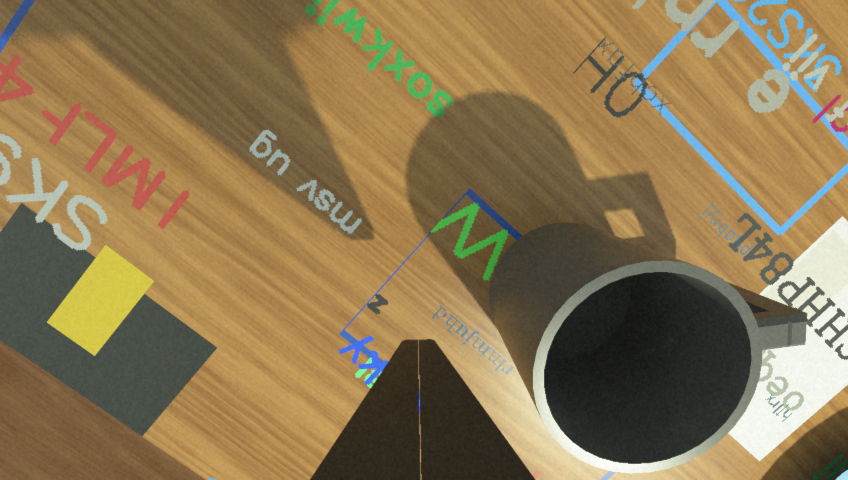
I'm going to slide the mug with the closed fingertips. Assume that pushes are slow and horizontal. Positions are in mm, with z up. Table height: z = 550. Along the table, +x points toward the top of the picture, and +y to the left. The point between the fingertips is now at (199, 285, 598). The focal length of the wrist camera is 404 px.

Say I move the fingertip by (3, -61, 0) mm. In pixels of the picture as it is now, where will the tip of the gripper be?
(573, 334)

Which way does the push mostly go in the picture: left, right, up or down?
right

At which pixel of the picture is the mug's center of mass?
(602, 317)

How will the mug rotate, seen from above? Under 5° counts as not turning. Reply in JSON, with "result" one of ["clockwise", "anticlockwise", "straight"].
{"result": "straight"}

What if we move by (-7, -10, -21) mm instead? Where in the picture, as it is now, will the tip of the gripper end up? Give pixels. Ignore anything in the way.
(441, 336)
